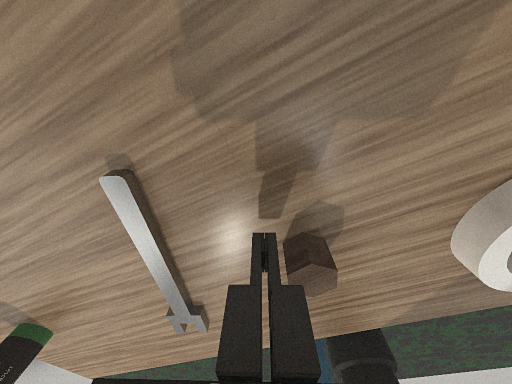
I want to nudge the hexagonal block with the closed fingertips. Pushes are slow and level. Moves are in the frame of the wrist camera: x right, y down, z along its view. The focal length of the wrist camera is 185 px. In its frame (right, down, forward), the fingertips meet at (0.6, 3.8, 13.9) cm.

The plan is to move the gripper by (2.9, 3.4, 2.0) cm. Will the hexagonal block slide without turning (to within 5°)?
No

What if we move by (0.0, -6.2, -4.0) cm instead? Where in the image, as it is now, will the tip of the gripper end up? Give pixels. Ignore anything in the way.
(267, 147)
